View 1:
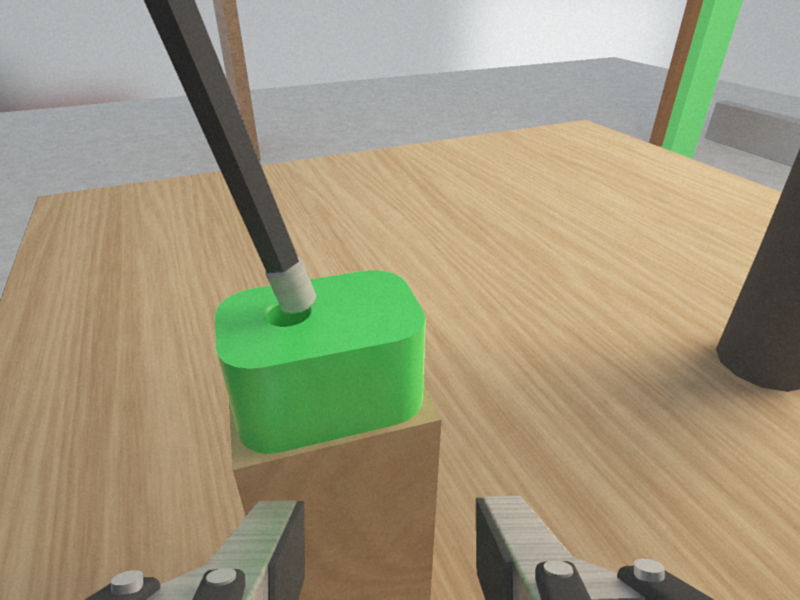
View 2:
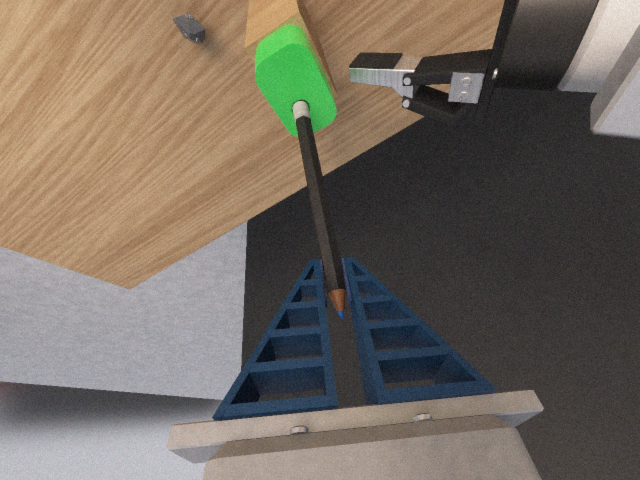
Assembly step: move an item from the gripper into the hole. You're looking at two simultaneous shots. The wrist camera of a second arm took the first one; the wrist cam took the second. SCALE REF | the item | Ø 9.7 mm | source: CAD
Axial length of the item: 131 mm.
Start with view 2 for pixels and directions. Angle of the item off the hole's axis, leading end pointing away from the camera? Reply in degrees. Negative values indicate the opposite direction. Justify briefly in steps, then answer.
Leading end at [300, 106]
50 mm back along its center line: [312, 170]
If it were straight, that would be at [307, 155]
The difference has a component of 17.2 px away from the camera
At about 1.53 px/mm, that's 17.2 / 1.53 = 11.2 mm
Its rear end leans asin(11.2 / 50) = 13° that way, so its leading end points towards the camera
So: -13
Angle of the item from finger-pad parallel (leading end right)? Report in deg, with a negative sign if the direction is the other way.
-5
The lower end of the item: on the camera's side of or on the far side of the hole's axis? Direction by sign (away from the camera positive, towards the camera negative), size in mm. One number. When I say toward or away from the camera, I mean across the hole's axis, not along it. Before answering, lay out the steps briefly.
View 2: leading end at [300, 106], hole at [301, 109]
View 1: leading end at [299, 304], hole at [287, 312]
Let g be the gap along the axis, d the offset away from view 2's camera, and s the offset to the right in view 2
s ≈ -0.5 mm
In view 2 it looks -1.8 mm out along the axis: 0.48 g + 0.88 d = -1.8
In view 1 it looks 1.6 mm out along the axis: 0.82 g + 0.18 d - 0.54 s = 1.6
Solving: g = 2.4 mm, d = -3.3 mm
So: -3.3
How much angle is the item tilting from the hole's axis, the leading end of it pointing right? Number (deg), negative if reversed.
-2
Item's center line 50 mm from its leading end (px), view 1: [219, 117]
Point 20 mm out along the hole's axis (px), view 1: [277, 246]
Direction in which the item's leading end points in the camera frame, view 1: [0.23, 0.80, 0.56]
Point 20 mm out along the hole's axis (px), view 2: [304, 127]
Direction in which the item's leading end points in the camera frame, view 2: [-0.17, -0.90, 0.41]
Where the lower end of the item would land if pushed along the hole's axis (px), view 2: [299, 104]
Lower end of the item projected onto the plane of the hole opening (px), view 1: [300, 311]
